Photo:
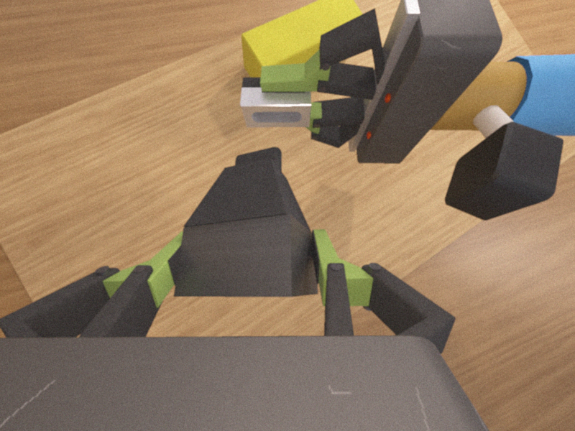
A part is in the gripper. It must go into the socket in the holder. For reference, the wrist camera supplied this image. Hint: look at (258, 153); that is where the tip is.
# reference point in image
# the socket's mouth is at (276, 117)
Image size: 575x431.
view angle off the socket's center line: 48.8°
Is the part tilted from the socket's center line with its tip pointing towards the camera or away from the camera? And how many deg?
away, 1.0°
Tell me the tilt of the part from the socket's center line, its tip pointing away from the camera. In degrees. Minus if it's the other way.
1.0
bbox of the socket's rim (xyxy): [251, 111, 301, 122]
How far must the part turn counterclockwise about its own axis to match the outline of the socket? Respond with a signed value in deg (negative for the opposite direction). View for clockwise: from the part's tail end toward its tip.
-18.9
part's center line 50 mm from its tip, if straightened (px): (253, 231)
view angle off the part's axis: 56.4°
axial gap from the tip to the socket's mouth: 29.5 mm
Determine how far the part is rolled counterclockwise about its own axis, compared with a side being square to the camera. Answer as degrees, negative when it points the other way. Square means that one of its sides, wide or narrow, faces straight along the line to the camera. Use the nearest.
28.6
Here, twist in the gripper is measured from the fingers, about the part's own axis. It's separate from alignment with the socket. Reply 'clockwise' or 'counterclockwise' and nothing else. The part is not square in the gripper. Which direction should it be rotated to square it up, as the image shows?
clockwise
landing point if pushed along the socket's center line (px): (260, 115)
